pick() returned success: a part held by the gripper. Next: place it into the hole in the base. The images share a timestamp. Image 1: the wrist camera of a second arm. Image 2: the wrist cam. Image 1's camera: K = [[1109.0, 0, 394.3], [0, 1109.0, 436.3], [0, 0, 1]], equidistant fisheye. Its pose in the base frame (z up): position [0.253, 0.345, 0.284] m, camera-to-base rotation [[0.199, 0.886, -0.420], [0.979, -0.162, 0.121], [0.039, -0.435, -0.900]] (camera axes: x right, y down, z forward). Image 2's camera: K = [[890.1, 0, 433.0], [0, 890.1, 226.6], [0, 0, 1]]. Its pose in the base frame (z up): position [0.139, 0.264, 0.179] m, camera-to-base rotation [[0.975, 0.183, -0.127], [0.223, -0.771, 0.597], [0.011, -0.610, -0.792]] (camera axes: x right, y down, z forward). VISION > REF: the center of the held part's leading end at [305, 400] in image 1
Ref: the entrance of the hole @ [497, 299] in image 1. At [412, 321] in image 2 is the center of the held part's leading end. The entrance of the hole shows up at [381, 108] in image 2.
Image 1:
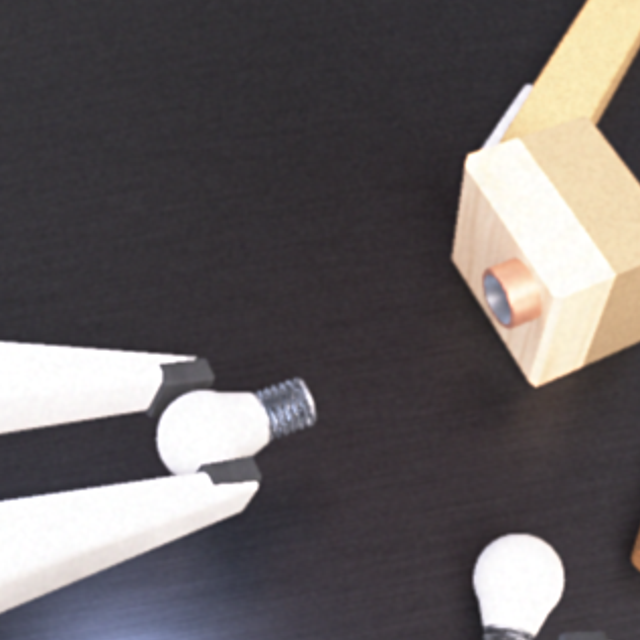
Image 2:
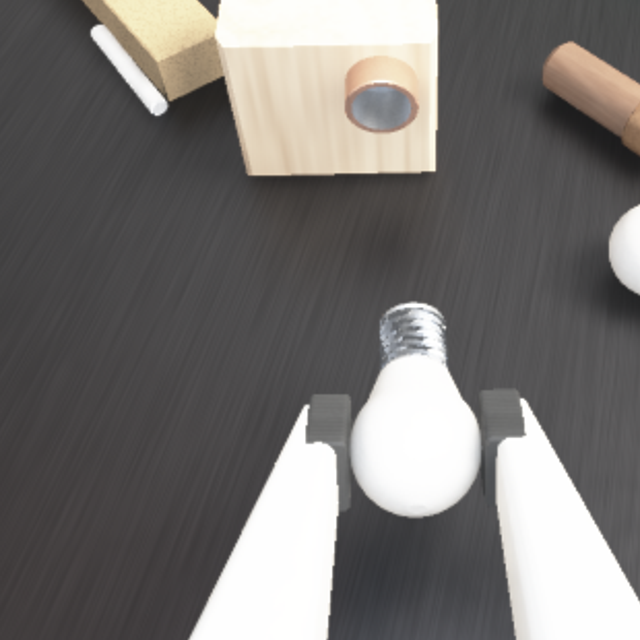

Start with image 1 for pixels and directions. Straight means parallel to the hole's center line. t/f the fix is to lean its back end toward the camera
false

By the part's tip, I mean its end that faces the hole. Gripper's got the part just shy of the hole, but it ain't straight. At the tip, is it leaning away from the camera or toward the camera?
Away

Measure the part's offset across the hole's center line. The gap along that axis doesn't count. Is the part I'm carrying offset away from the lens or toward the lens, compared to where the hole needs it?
It's offset toward the lens.

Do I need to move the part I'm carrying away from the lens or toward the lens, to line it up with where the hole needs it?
I need to move it away from the lens.

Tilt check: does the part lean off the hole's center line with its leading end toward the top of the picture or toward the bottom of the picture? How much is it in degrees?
down, 3°
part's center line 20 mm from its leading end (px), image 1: [237, 425]
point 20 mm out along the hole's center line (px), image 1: [435, 324]
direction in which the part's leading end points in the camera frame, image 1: [0.89, -0.34, 0.32]
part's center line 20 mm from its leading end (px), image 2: [414, 403]
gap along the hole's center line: 62.8 mm
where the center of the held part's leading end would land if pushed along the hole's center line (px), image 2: [405, 109]
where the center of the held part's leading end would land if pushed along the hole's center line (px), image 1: [507, 316]

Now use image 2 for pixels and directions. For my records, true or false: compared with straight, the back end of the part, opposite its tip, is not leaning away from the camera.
True
